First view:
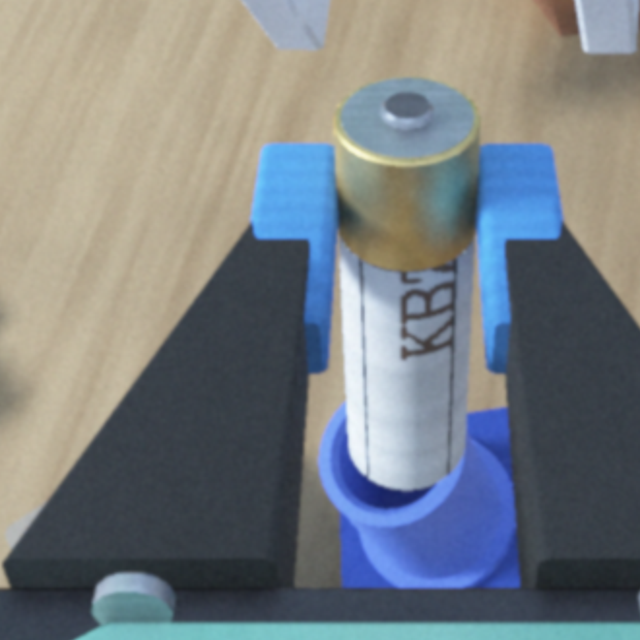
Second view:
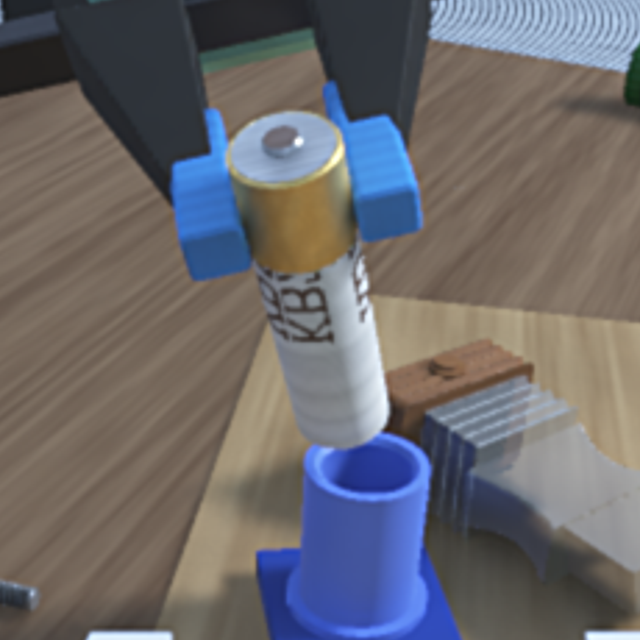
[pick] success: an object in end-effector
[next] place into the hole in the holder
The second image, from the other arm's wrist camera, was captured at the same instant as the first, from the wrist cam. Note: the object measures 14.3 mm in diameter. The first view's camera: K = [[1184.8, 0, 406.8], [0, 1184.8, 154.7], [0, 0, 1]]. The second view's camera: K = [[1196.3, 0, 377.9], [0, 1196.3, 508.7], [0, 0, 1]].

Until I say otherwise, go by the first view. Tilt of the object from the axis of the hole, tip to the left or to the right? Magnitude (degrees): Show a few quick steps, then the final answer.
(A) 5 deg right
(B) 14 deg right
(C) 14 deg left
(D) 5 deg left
Tip at (407, 442)
50 mm back along its center line: (407, 115)
If it were straight, that would be at (269, 244)
The difference has a component of 122.2 px to the right
At about 10.42 px/mm, that's 122.2 / 10.42 = 11.7 mm
Its tail end leans asin(11.7 / 50) = 14° that way, so its tip points to the left
Final answer: C

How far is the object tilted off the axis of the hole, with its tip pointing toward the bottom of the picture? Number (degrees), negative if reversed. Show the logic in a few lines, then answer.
Tip at (407, 442)
50 mm back along its center line: (407, 115)
If it were straight, that would be at (269, 244)
The difference has a component of 132.0 px toward the top of the picture
At about 9.01 px/mm, that's 132.0 / 9.01 = 14.7 mm
Its tail end leans asin(14.7 / 50) = 17° that way, so its tip points toward the bottom of the picture
Final answer: 17

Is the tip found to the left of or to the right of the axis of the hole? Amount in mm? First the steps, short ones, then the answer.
Tip at (407, 442), hole at (391, 450)
Gap along the axis ≈ 7.8 mm
Pushed straight in, it lands at (422, 463)
Its miss has a component of 31.1 px to the right
Scale that way ≈ 7.54 px/mm
Offset = 31.1 / 7.54 = 4.1 mm
Final answer: 4.1 mm right

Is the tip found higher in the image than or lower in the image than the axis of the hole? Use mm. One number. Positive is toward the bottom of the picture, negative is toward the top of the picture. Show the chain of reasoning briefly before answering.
Tip at (407, 442), hole at (391, 450)
Gap along the axis ≈ 7.8 mm
Pushed straight in, it lands at (422, 463)
Its miss has a component of 15.8 px toward the bottom of the picture
Scale that way ≈ 7.51 px/mm
Offset = 15.8 / 7.51 = 2.1 mm
Final answer: 2.1
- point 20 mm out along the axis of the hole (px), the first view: (347, 391)
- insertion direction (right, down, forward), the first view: [0.25, 0.55, 0.80]
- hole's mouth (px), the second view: (367, 464)
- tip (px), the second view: (342, 414)
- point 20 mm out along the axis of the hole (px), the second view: (376, 350)
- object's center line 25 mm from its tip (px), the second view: (316, 297)
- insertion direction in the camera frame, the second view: [-0.07, 0.81, 0.58]
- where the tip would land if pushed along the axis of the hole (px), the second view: (339, 457)

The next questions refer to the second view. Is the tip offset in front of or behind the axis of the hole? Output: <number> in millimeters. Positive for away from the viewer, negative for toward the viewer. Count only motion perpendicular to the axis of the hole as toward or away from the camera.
1.3

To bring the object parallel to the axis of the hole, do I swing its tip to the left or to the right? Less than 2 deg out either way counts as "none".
left

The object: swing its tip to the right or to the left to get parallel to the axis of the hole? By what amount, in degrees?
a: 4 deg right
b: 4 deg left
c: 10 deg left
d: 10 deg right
c
